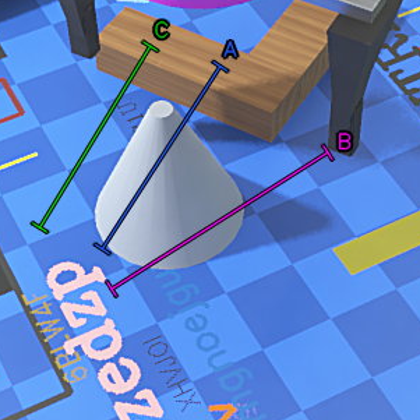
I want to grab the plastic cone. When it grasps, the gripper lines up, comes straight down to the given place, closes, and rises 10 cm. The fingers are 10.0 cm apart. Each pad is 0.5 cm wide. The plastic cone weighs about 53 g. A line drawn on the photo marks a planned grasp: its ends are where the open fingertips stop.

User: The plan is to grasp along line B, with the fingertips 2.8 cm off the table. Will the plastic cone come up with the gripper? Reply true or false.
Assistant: false
